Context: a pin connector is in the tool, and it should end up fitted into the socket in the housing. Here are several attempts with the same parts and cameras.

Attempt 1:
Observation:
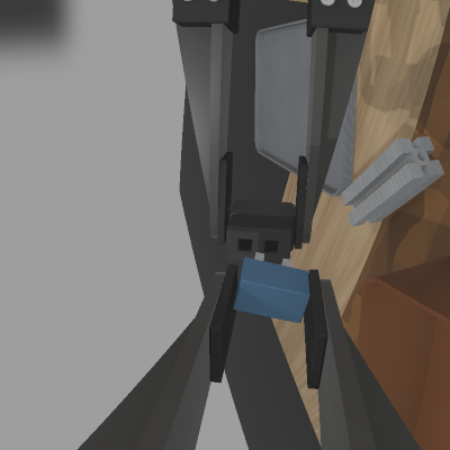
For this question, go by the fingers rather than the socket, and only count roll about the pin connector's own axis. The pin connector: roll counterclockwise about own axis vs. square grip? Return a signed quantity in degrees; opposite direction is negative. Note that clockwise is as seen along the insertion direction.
-11.2
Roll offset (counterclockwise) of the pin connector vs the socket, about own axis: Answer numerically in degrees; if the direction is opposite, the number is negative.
-11.2
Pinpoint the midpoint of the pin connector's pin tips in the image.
(272, 259)
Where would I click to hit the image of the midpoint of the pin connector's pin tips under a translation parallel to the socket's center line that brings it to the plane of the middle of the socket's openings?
(273, 247)
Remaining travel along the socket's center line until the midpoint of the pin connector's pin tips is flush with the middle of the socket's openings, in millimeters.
8 mm

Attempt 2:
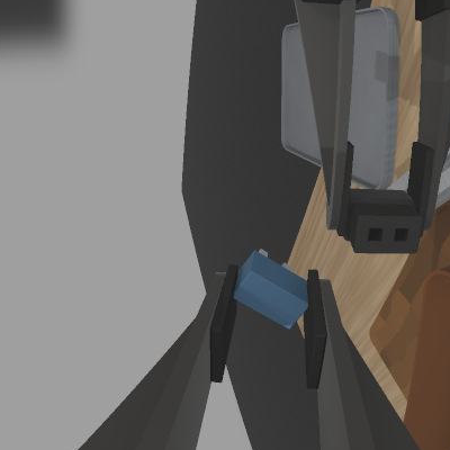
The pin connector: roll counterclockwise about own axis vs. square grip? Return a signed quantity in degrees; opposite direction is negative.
-30.3
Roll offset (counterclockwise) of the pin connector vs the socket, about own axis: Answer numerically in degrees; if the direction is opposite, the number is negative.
-30.3
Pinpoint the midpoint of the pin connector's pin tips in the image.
(273, 260)
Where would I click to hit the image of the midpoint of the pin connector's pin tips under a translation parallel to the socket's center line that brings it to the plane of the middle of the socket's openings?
(273, 258)
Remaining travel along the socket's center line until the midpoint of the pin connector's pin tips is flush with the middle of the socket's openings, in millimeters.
2 mm

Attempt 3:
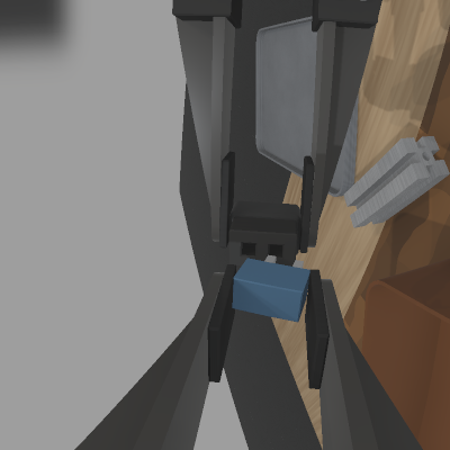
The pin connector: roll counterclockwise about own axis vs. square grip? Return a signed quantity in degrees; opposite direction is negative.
-2.2
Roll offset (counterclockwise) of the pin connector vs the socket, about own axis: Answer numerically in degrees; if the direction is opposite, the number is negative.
-2.2
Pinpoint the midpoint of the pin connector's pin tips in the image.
(285, 261)
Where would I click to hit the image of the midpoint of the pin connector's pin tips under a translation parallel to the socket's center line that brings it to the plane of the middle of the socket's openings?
(285, 257)
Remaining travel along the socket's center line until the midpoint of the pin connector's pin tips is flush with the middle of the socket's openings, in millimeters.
3 mm

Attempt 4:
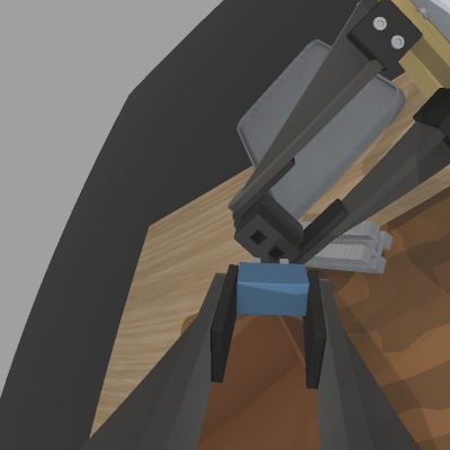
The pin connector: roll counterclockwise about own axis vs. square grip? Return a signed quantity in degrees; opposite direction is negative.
0.1
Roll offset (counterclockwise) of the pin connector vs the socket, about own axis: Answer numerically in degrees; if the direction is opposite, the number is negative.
41.5
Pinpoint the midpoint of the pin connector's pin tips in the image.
(269, 262)
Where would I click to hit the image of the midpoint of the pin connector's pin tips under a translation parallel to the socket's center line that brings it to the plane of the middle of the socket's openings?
(271, 241)
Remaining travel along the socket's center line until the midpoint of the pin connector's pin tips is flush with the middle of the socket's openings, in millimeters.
15 mm

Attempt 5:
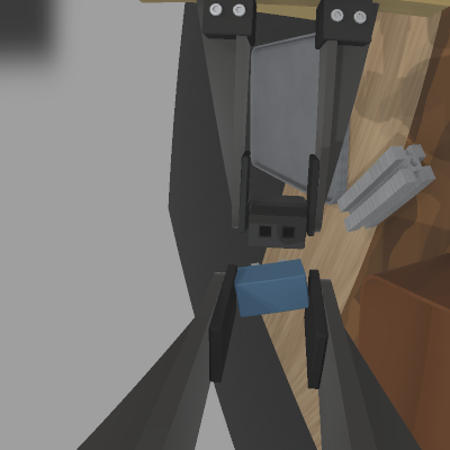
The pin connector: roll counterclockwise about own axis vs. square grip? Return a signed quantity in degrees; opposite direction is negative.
11.2
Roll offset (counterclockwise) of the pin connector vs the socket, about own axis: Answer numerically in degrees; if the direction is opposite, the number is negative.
10.9
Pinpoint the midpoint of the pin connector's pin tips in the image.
(269, 265)
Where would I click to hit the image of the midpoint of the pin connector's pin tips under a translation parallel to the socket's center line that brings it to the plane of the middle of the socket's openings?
(269, 236)
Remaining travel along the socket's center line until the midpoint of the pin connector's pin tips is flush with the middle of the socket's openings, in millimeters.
24 mm

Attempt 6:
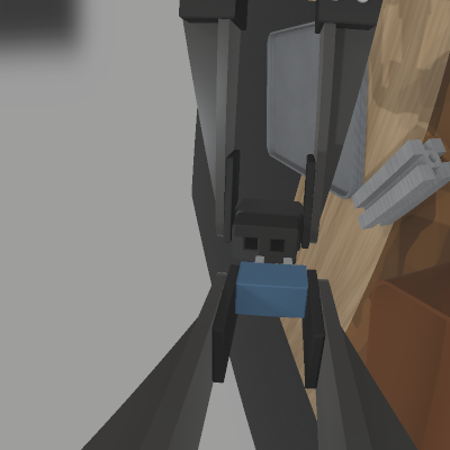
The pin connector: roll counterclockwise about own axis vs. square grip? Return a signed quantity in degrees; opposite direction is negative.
0.0
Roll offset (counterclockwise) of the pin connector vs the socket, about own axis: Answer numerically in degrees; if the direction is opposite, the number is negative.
0.0
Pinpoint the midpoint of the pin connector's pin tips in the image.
(273, 260)
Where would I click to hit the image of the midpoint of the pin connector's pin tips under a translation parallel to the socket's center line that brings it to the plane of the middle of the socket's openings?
(275, 251)
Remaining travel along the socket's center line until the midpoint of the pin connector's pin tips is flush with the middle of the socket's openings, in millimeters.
6 mm
